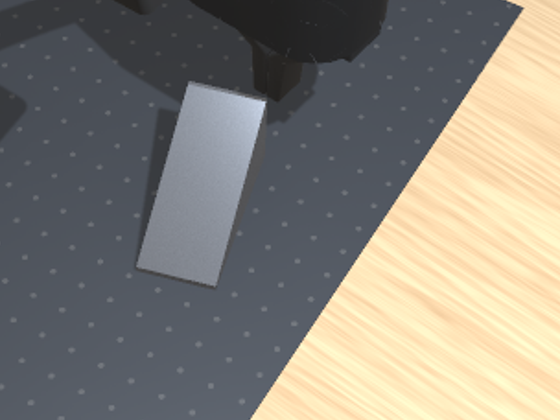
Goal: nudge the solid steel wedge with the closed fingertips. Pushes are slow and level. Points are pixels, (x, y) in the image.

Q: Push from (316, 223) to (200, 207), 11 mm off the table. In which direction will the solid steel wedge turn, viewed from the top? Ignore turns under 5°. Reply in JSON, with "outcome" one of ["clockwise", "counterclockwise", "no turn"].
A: {"outcome": "clockwise"}
